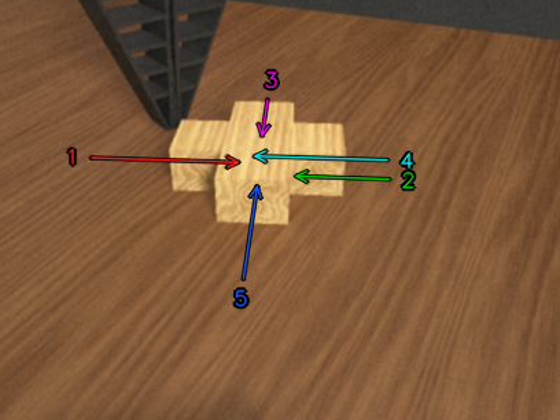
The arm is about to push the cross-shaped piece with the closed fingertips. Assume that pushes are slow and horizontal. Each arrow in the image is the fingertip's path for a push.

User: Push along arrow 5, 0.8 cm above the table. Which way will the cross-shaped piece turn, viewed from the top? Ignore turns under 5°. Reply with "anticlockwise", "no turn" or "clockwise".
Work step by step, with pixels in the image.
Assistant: The push goes from (243, 279) to (257, 186).
In the image, it goes mostly up.
The center of mass is at (259, 156).
The push's line passes through the center of mass.
Pushing up, through the center of mass, slides it with almost no turn.
Answer: no turn
